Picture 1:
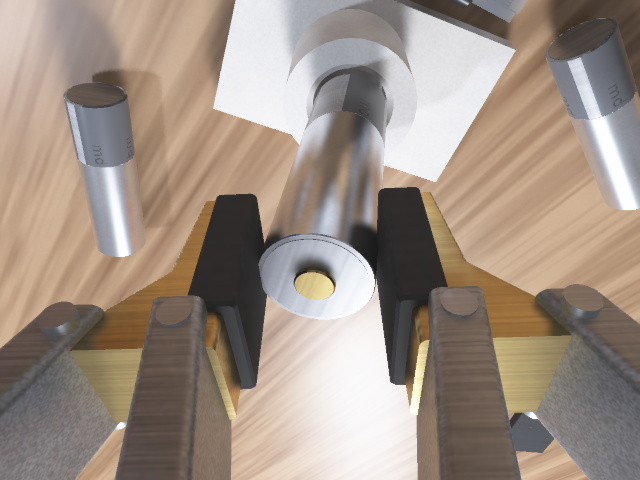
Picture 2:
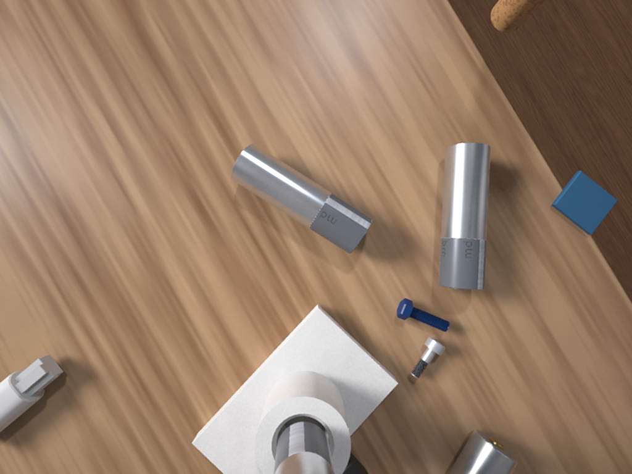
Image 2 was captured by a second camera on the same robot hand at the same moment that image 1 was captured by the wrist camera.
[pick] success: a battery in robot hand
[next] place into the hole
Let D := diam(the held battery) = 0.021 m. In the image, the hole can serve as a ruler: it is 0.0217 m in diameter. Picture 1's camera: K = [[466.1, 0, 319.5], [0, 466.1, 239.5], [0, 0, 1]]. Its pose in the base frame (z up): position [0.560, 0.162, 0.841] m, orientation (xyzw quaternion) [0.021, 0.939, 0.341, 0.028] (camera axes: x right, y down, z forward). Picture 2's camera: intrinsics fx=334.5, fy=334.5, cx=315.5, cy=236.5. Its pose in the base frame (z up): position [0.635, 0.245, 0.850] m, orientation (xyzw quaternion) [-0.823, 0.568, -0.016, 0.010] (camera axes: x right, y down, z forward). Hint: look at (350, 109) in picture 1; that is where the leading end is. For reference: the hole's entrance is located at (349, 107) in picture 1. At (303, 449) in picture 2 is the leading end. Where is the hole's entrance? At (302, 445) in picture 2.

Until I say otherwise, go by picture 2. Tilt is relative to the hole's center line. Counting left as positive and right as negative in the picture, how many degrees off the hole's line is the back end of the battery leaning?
-2°
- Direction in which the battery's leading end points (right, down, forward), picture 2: [-0.05, 0.13, 0.99]
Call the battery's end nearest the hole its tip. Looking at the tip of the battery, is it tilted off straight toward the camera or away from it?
Away
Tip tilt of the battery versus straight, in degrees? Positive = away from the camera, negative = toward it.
+5°
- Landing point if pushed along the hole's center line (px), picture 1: (350, 106)
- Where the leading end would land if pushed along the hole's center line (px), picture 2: (303, 446)
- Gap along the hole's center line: 0.20 cm
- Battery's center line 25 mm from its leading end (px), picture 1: (341, 152)
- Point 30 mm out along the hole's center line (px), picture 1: (350, 160)
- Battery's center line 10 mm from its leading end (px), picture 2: (303, 462)
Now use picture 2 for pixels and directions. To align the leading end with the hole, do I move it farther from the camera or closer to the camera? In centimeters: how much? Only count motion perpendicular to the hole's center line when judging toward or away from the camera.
0.03 cm closer
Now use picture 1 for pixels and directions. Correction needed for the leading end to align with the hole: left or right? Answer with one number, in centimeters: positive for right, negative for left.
-0.02
